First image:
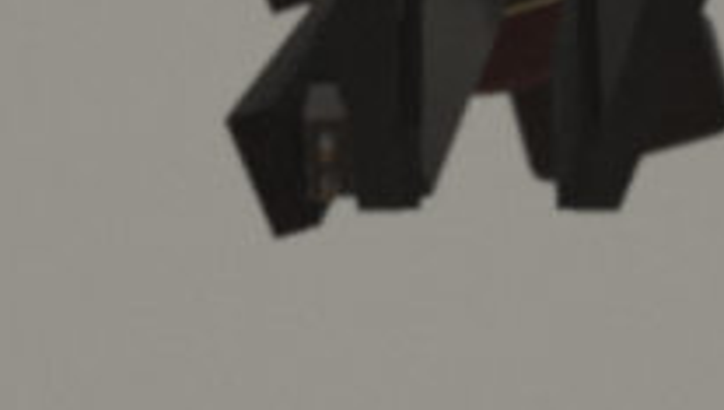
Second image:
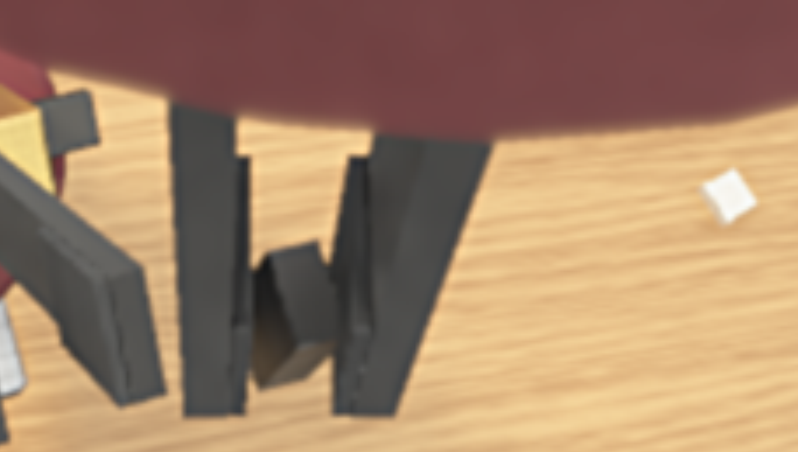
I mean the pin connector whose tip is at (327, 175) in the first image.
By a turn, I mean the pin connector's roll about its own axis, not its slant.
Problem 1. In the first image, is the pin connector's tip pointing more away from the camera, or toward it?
toward
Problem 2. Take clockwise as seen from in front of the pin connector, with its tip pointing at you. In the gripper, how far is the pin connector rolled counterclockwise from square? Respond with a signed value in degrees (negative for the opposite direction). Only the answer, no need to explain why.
-17.5
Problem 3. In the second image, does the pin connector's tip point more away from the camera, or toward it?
away
